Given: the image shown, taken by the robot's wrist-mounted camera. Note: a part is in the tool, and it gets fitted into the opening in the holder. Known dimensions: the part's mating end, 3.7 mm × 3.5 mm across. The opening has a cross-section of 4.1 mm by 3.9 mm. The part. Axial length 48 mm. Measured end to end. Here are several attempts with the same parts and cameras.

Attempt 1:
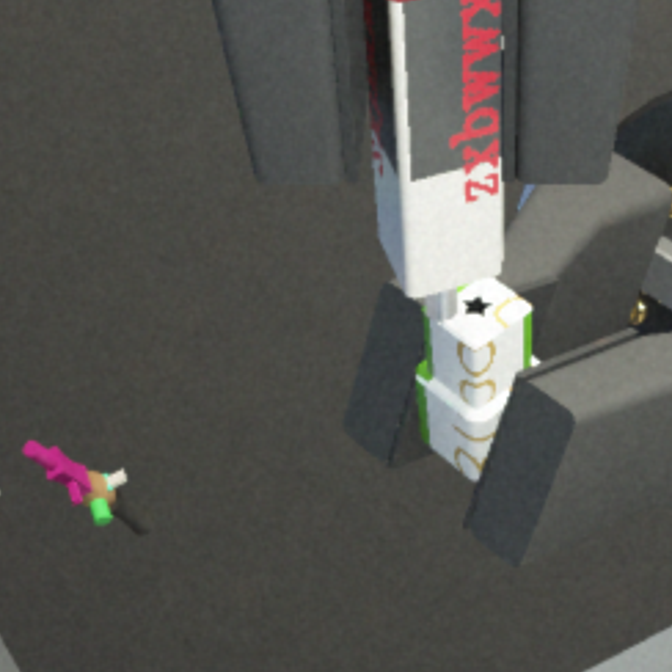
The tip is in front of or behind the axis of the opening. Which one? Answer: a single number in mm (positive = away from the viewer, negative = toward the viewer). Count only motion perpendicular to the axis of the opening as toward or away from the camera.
-3.9
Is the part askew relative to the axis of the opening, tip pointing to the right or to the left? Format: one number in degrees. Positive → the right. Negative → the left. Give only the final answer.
-1
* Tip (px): [442, 316]

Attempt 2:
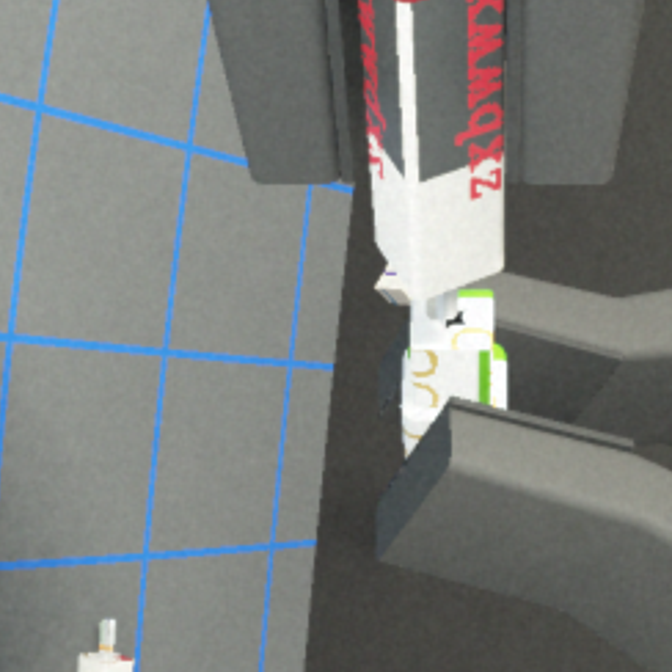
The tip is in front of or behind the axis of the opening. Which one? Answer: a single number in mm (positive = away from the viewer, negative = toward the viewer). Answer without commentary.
-2.5
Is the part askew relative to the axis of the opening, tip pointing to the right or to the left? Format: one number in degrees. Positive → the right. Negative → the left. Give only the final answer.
0
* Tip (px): [441, 316]

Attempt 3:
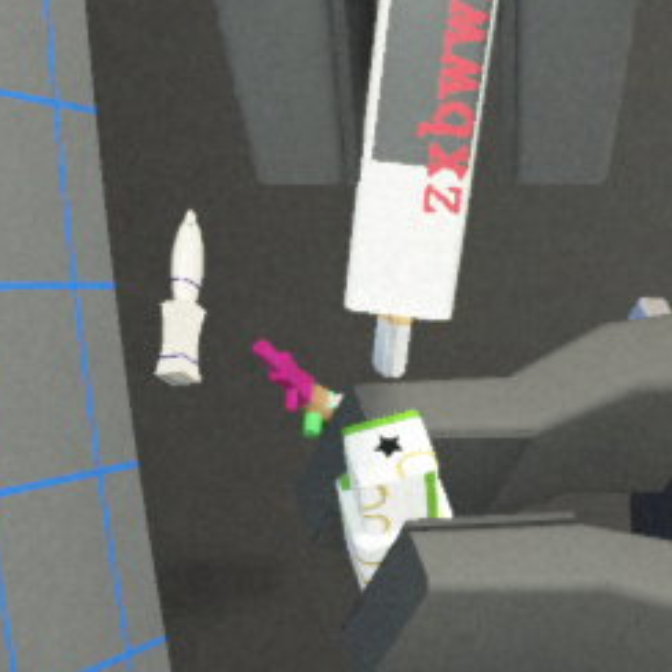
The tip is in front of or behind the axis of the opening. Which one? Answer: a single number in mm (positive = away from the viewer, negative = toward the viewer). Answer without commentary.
-3.0
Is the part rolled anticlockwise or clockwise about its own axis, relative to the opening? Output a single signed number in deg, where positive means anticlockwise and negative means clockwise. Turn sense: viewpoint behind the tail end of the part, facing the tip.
-18
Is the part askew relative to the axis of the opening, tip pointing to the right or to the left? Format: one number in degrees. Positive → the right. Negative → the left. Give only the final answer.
-10
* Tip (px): [389, 372]

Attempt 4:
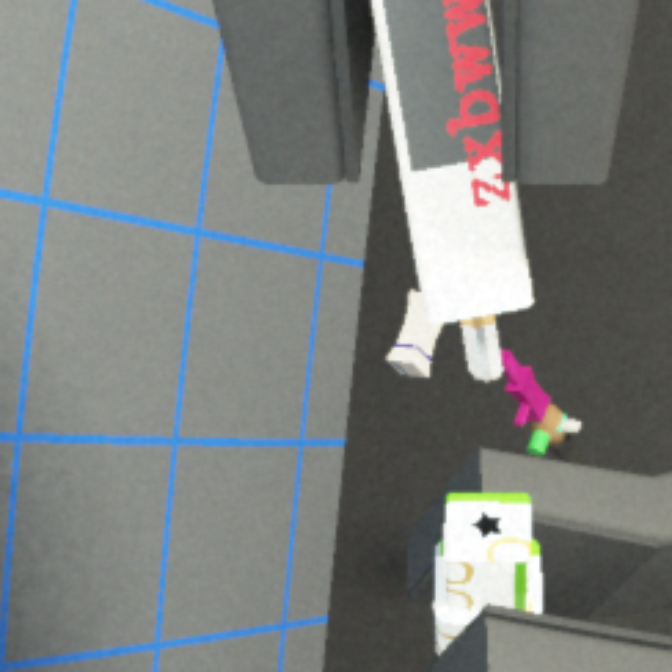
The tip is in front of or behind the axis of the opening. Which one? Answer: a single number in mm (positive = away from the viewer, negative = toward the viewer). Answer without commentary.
+8.6
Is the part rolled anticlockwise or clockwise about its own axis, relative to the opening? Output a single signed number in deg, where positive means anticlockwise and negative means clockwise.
+9
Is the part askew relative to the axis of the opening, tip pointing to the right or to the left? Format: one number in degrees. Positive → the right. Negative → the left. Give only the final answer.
+8
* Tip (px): [488, 375]

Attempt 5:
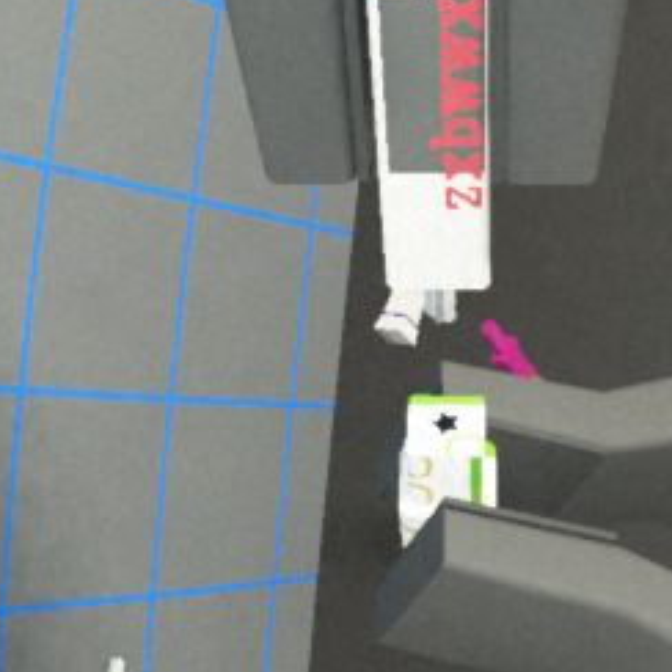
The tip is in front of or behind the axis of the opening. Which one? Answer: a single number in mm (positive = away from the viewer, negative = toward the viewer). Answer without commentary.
0.0
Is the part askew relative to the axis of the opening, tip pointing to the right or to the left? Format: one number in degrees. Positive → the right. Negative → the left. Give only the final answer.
0
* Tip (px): [441, 316]

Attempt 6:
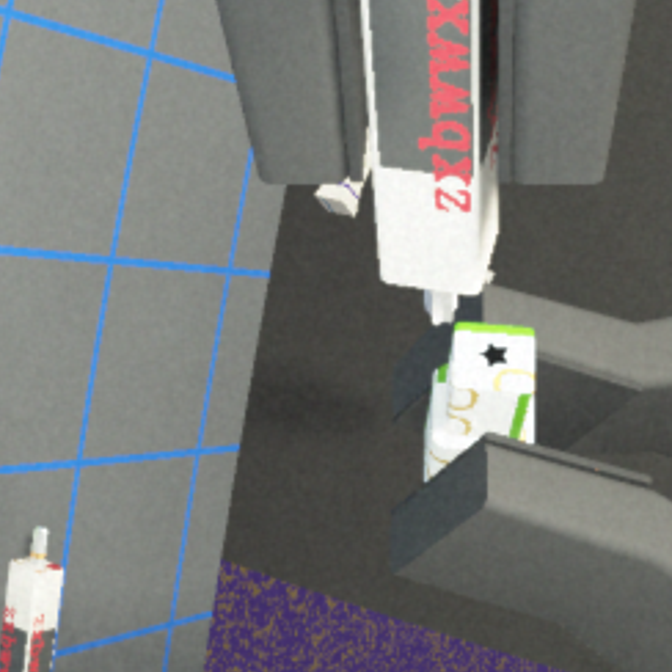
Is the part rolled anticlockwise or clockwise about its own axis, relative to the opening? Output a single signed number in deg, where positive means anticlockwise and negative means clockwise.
-11
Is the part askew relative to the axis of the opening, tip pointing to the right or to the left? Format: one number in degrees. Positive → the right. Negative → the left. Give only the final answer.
+8
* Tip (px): [441, 316]

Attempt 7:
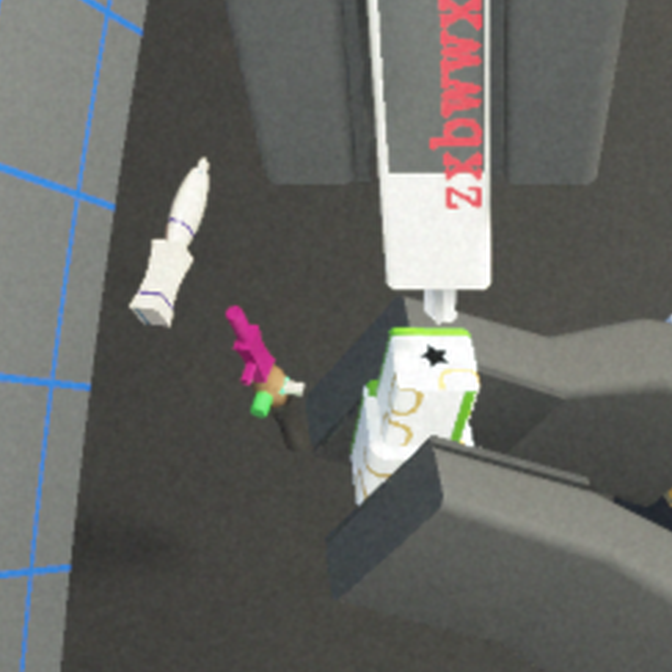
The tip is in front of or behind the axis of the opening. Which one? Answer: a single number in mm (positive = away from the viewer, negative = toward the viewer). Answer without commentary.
+0.9
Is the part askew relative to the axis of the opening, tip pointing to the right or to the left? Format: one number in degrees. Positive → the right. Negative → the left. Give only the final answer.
+11
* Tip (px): [441, 316]

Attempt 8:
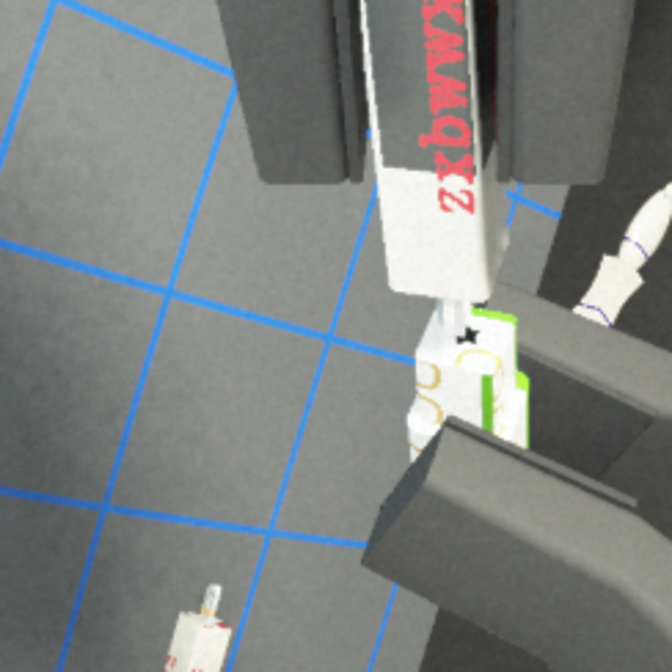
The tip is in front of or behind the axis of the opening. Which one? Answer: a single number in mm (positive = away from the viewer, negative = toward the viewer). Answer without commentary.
-0.4
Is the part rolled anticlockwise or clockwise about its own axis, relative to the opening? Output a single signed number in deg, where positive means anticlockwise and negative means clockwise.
+3
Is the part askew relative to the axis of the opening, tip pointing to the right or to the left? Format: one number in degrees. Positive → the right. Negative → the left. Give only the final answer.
+1
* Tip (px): [455, 331]
